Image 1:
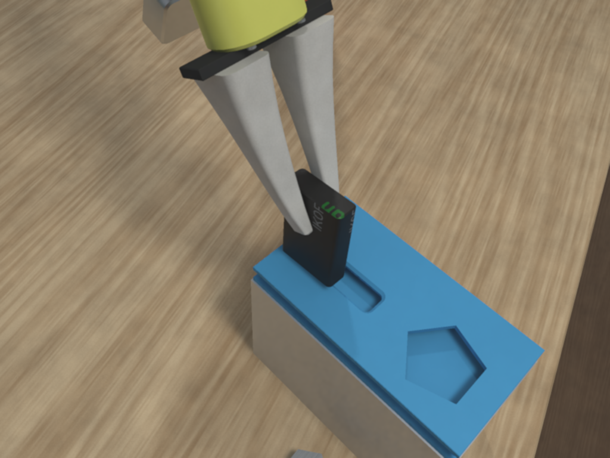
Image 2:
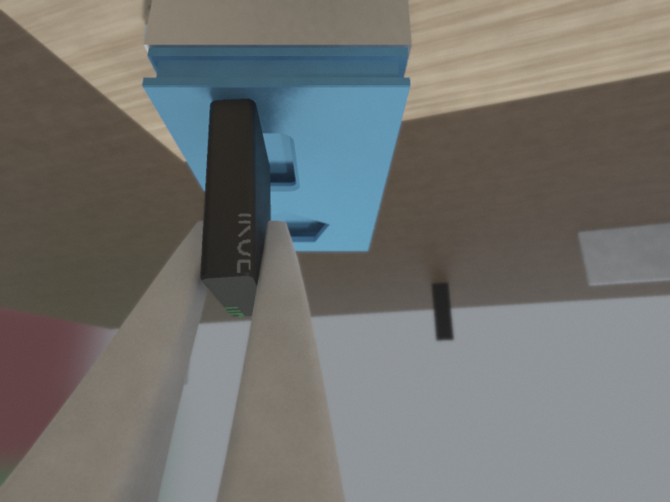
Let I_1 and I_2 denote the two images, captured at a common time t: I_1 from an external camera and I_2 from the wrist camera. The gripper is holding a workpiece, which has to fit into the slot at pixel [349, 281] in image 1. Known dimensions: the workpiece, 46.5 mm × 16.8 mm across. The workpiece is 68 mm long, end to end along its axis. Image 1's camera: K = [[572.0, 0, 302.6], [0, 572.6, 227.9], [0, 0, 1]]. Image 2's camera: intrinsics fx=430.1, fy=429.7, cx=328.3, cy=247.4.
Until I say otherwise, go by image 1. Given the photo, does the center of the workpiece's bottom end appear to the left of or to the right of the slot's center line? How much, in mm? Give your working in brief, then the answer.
Leading end at (312, 262), slot at (349, 281)
Gap along the axis ≈ 3.2 mm
Pushed straight in, it lands at (312, 265)
Its miss has a component of 39.5 px to the left
Scale that way ≈ 1.46 px/mm
Offset = 39.5 / 1.46 = 27.1 mm
=> 27.1 mm left
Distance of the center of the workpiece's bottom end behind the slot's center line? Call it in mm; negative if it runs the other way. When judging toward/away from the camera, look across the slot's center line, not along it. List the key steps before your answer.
Image 1: leading end at (312, 262), slot at (349, 281)
Image 2: leading end at (243, 138), slot at (273, 165)
Let g be the gap along the axis, d the offset away from image 1's camera, and s the offset to the right in image 1
s ≈ -27.2 mm
In image 1 it looks 6.8 mm out along the axis: 0.53 g + 0.85 d + 0.06 s = 6.8
In image 2 it looks -10.0 mm out along the axis: 0.86 g - 0.35 d + 0.37 s = -10.0
Solving: g = 3.3 mm, d = 7.9 mm
=> 7.9
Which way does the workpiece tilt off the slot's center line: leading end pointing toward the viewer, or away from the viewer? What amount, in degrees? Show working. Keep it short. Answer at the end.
Leading end at (312, 262)
50 mm back along its center line: (318, 212)
If it were straight, that would be at (318, 218)
The difference has a component of 5.9 px away from the viewer
At about 1.27 px/mm, that's 5.9 / 1.27 = 4.6 mm
Its rear end leans asin(4.6 / 50) = 5° that way, so its leading end points toward the viewer
=> 5 degrees toward
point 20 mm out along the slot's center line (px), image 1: (353, 265)
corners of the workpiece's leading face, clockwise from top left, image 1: (282, 250), (297, 238), (344, 275), (329, 288)
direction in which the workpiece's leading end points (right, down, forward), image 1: [-0.05, 0.67, 0.74]
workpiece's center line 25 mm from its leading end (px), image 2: (242, 191)
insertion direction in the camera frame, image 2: [0.00, -0.94, 0.34]
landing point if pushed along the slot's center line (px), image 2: (243, 132)
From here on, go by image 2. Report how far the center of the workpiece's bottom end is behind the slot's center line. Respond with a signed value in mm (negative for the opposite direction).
-24.7
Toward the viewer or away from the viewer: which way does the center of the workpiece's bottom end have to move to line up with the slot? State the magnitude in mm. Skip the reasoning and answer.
24.7 mm away
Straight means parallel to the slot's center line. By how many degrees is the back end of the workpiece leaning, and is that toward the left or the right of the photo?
3°, toward the right.
